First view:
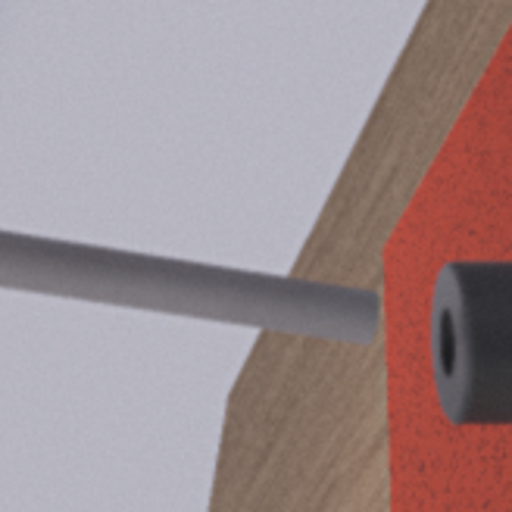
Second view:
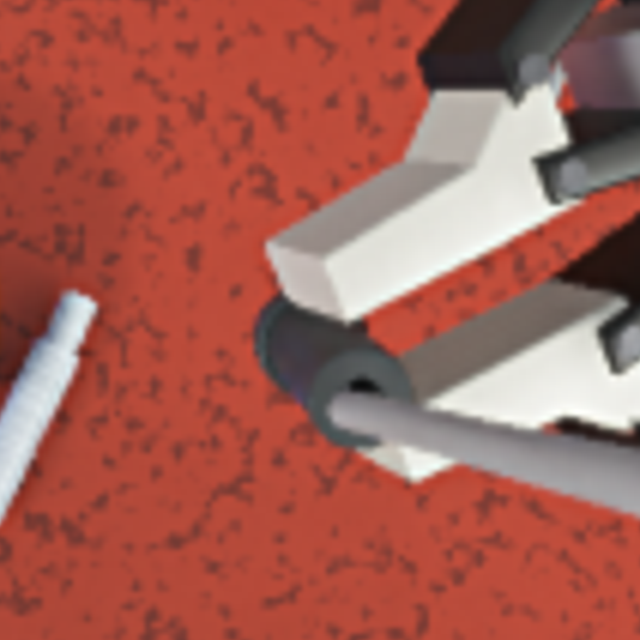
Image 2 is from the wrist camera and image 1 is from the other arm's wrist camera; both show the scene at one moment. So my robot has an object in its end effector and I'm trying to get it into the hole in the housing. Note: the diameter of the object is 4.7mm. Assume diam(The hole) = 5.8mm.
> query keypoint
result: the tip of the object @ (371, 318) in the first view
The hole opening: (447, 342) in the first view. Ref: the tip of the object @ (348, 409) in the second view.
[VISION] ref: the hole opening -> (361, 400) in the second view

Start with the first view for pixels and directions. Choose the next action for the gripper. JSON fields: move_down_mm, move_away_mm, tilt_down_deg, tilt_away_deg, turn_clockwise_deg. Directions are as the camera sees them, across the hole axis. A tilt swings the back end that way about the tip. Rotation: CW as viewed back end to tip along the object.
{"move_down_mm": 2.0, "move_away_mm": -2.3, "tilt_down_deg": 9, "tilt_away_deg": 7, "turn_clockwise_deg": 0}
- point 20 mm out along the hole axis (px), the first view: (205, 341)
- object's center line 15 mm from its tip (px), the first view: (198, 290)
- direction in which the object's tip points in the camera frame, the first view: [0.98, 0.17, 0.10]
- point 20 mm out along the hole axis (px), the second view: (399, 444)
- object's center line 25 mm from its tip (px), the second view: (402, 423)
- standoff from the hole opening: 5.9 mm
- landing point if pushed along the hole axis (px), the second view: (338, 397)
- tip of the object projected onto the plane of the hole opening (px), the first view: (440, 318)
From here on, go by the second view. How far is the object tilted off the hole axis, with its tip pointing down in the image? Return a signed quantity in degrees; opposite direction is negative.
11.3
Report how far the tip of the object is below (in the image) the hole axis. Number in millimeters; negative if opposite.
-0.5
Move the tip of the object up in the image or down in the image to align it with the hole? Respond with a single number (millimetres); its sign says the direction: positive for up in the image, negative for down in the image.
-0.5
